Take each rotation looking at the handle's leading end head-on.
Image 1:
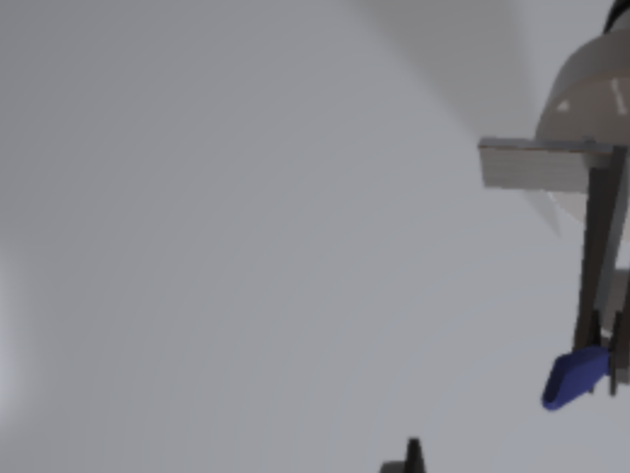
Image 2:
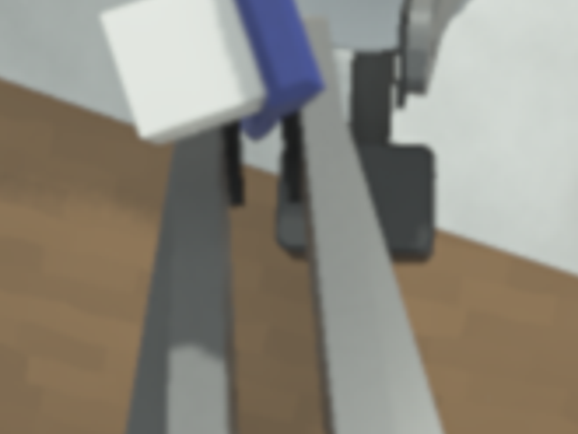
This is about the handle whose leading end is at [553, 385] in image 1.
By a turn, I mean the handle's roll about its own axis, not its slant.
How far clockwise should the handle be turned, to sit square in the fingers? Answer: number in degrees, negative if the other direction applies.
-15
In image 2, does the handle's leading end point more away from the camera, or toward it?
away
